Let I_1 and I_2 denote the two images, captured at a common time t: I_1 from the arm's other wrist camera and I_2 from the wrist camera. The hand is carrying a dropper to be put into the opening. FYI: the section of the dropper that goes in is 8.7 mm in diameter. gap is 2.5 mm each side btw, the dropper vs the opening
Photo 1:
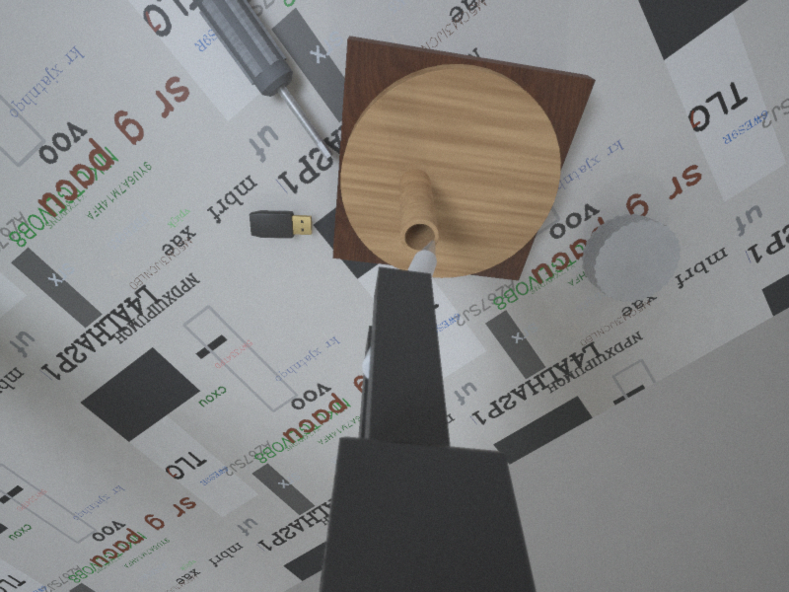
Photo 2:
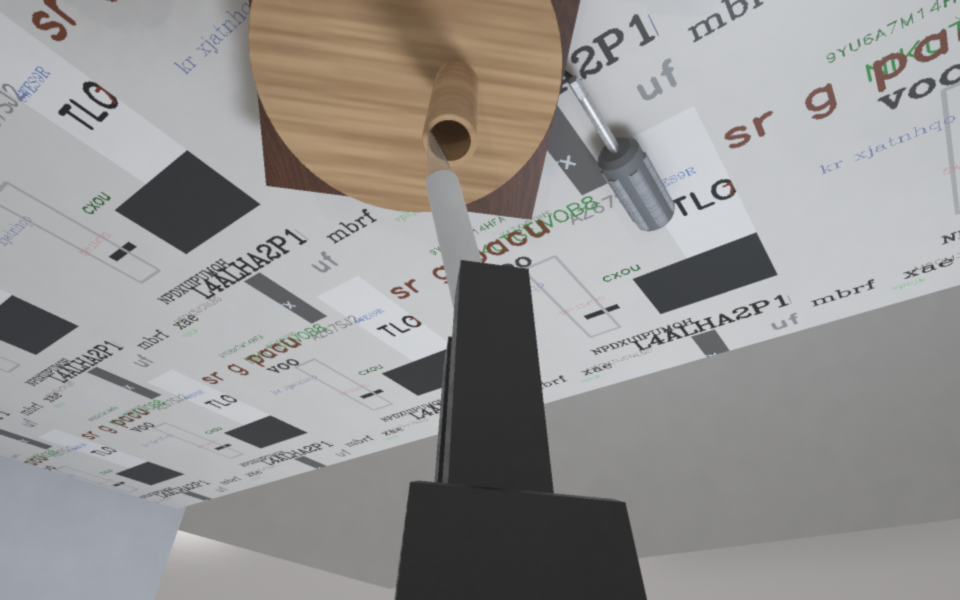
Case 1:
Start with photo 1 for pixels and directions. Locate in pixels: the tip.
(433, 241)
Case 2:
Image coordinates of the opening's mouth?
(419, 237)
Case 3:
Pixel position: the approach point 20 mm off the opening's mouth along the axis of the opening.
(421, 260)
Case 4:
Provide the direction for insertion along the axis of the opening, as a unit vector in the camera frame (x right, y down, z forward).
[0.00, -0.60, 0.80]
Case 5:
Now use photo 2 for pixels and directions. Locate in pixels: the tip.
(429, 134)
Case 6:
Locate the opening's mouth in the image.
(449, 140)
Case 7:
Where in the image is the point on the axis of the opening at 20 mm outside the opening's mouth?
(446, 167)
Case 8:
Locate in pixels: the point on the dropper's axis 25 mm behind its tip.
(441, 182)
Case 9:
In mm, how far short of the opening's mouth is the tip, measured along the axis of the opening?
0.4 mm
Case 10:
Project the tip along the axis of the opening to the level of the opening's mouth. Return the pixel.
(429, 134)
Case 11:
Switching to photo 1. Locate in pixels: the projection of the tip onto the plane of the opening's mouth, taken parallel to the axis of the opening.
(433, 241)
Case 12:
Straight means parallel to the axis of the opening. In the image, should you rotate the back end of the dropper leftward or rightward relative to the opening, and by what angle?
Rightward, 10.0°
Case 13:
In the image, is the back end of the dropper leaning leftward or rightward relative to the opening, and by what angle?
Leftward, 10.0°
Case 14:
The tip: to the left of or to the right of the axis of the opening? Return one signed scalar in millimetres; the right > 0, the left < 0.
5.8
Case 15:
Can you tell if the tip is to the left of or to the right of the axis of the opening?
Right
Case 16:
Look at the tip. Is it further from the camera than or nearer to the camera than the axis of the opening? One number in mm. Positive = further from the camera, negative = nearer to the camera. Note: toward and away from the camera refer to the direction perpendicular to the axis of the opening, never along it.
3.0
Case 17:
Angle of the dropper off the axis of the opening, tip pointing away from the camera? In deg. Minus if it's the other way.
13.3
